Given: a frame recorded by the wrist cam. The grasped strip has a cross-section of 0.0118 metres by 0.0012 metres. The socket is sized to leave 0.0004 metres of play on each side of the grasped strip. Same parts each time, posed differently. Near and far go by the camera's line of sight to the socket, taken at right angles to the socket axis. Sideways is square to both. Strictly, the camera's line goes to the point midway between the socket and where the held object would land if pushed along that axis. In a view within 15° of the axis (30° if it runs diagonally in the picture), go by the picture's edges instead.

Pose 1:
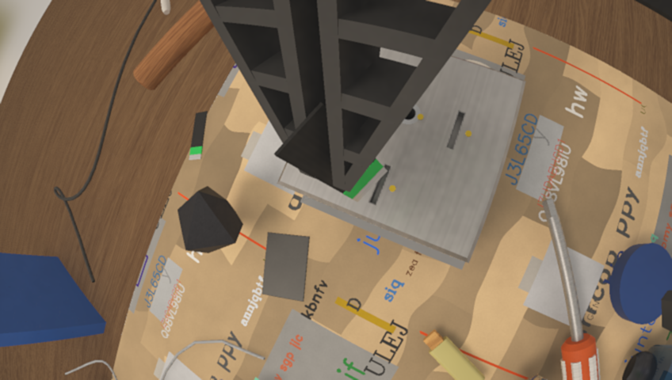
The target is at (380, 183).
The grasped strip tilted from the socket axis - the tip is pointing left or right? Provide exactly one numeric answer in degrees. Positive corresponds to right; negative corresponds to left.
9
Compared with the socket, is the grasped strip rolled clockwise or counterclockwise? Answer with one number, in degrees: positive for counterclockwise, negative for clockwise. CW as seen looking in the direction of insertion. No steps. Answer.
-23
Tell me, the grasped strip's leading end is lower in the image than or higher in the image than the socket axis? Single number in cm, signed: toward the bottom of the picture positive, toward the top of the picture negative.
0.24
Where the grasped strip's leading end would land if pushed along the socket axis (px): (376, 191)
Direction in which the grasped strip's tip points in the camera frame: [0.40, 0.23, 0.89]
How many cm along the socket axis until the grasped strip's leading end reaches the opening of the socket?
Unclear when looking along the axis: roughly 0.60 to 1.70 cm. A look from the side would settle it.

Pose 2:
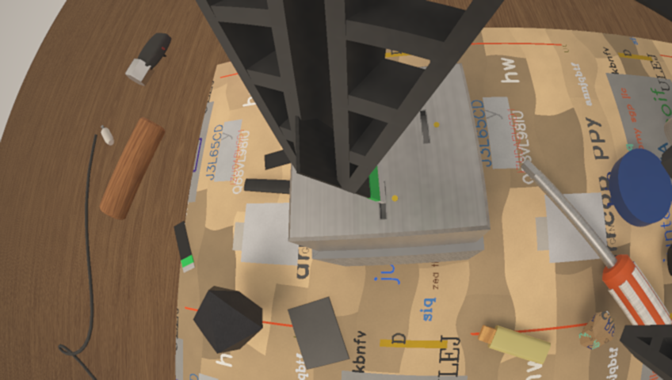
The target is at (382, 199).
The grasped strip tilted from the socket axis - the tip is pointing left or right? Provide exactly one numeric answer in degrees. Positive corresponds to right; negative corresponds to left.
14
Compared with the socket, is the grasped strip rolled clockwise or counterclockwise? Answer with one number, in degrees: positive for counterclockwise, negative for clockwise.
1
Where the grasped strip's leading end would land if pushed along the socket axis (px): (389, 198)
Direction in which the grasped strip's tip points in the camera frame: [0.48, 0.16, 0.86]
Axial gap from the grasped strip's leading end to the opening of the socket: 1.76 cm

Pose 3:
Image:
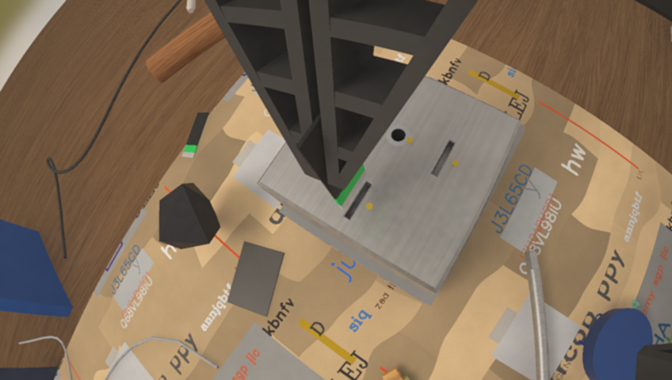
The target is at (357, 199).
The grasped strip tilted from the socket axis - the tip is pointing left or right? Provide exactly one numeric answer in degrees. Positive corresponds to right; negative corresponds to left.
0
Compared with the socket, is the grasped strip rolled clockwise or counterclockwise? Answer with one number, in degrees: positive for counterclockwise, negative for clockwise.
0
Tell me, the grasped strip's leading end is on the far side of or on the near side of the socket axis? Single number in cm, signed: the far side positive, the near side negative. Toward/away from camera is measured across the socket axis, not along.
0.00
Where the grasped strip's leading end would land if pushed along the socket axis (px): (357, 199)
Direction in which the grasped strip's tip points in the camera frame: [0.20, 0.31, 0.93]
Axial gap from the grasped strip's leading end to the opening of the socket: 0.82 cm

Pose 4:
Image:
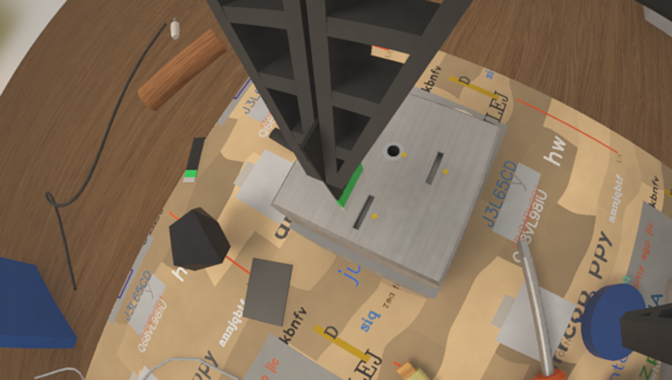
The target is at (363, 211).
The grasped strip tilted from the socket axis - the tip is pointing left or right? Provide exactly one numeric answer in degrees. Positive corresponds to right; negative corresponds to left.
0
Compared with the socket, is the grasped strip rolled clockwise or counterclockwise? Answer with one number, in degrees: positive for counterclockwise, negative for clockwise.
0
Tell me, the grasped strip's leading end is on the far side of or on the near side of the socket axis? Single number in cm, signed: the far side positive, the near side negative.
-0.01
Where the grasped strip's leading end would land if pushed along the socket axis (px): (363, 212)
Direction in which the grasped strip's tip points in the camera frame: [0.20, 0.31, 0.93]
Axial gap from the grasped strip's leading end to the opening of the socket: 2.24 cm

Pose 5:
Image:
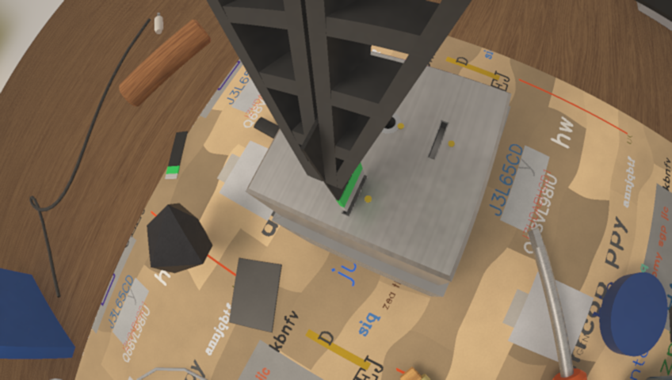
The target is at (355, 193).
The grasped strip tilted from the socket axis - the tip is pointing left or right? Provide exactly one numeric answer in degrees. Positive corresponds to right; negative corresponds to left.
0
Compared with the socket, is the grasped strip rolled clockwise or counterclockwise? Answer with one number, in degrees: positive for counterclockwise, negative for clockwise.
0
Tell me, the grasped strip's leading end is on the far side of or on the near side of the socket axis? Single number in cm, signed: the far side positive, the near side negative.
0.00
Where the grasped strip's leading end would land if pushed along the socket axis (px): (355, 193)
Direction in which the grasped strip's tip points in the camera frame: [0.20, 0.31, 0.93]
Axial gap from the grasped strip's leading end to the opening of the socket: 0.21 cm

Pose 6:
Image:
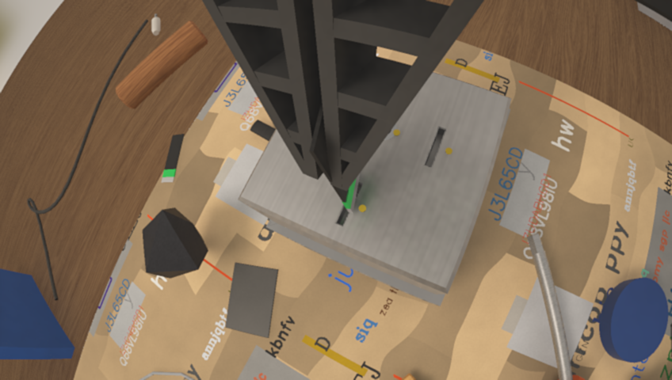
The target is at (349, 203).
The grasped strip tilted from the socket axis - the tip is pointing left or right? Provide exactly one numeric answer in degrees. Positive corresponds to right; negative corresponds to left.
0
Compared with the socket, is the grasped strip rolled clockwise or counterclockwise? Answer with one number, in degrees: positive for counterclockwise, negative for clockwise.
14
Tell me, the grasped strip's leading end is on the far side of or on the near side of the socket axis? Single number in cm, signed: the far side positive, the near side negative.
0.21
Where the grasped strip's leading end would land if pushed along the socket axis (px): (354, 192)
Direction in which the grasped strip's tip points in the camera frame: [0.20, 0.31, 0.93]
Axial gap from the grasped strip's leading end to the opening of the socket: 0.01 cm

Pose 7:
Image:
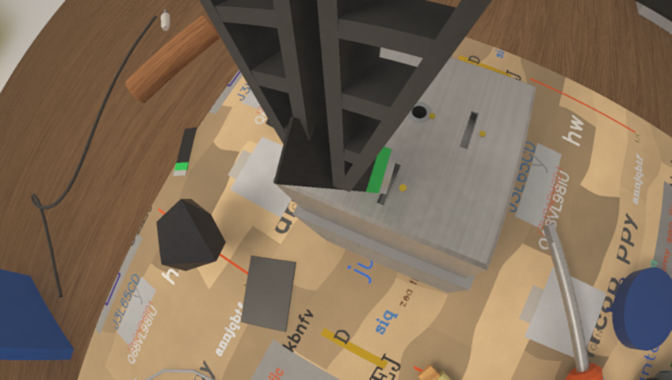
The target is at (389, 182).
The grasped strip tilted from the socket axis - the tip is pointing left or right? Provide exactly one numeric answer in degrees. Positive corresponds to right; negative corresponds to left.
26
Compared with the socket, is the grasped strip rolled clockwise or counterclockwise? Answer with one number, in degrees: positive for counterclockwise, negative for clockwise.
0
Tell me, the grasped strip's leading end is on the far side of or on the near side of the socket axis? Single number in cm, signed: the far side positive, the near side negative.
0.15
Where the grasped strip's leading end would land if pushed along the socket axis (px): (391, 177)
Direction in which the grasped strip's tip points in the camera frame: [0.60, 0.05, 0.80]
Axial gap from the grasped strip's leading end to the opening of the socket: 0.40 cm

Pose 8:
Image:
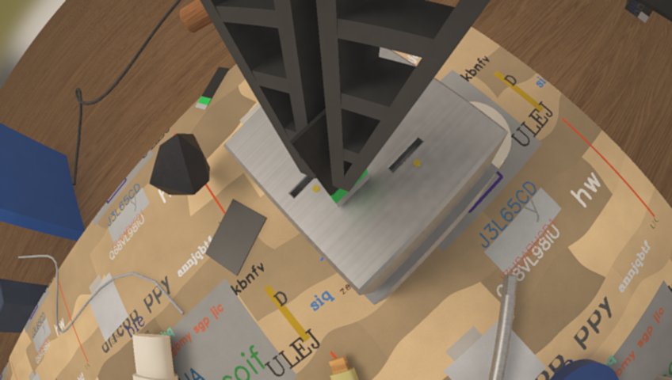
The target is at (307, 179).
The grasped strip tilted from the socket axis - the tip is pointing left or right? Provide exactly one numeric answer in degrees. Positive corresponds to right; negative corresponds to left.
-2
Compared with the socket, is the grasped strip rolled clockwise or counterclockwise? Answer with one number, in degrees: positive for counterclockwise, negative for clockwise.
-1
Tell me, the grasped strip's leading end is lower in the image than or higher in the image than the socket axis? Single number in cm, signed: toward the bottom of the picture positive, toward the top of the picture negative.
0.45
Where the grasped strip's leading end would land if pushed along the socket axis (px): (353, 191)
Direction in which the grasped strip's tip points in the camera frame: [0.20, 0.31, 0.93]
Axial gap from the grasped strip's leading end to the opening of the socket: 0.04 cm
